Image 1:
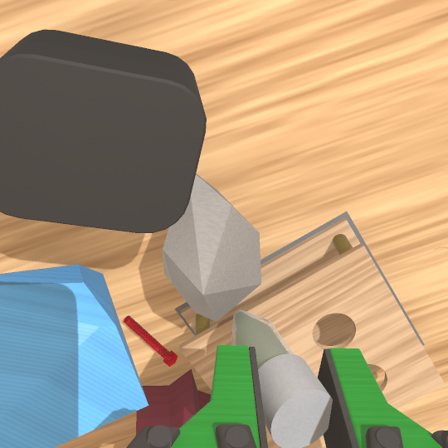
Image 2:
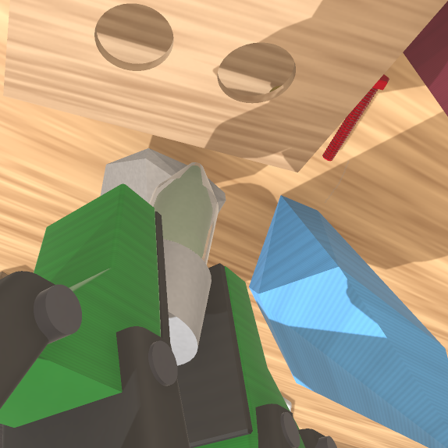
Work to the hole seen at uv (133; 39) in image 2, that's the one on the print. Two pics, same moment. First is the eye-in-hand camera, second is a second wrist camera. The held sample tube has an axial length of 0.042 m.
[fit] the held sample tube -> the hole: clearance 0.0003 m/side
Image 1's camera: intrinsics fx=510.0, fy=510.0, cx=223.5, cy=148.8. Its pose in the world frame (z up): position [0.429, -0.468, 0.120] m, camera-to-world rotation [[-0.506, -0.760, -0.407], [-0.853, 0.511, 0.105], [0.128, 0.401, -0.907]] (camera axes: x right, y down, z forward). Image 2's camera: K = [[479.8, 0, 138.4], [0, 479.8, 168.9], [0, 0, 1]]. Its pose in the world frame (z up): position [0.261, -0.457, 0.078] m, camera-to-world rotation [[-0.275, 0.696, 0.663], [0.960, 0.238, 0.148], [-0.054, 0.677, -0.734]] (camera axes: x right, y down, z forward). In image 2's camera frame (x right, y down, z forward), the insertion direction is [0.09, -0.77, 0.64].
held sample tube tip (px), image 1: [238, 314]
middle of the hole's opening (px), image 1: [334, 332]
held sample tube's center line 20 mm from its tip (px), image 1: [265, 357]
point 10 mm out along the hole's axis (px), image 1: [343, 353]
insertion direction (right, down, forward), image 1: [-0.06, -0.29, 0.95]
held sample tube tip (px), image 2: [195, 168]
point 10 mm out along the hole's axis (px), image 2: [127, 75]
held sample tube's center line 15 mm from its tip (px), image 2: [181, 215]
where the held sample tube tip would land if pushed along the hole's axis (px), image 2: [196, 155]
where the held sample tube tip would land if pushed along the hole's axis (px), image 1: [237, 307]
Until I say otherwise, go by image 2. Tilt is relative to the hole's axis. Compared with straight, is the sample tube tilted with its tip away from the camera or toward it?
It's tilted with its tip away from the camera.
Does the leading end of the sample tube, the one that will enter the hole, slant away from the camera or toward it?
away
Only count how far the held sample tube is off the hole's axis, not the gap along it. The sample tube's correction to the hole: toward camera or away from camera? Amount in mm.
Toward camera, 29.3 mm.
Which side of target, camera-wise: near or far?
Far.
